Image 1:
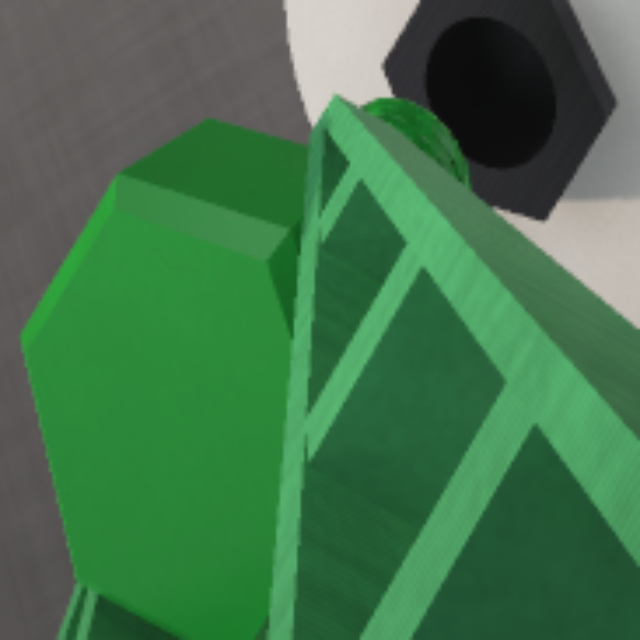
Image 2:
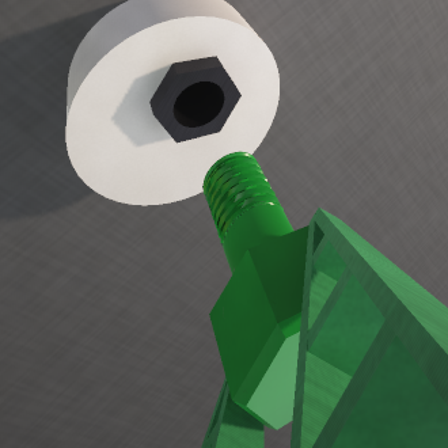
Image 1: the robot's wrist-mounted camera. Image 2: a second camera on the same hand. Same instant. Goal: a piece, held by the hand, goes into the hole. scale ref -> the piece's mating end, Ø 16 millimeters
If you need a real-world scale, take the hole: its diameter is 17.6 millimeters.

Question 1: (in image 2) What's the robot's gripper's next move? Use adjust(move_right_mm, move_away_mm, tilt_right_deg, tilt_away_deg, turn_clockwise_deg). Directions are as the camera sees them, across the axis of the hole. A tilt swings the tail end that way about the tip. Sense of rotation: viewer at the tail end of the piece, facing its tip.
adjust(0.0, 0.0, 0, 0, 0)
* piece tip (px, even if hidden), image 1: [402, 179]
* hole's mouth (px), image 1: [488, 91]
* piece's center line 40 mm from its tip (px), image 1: [217, 371]
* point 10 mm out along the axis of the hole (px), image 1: [466, 113]
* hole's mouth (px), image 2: [199, 104]
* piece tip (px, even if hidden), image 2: [230, 175]
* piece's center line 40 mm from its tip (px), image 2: [297, 329]
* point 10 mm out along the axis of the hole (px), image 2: [207, 122]
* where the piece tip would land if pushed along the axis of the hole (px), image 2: [199, 104]
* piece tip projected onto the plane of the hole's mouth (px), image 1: [489, 91]
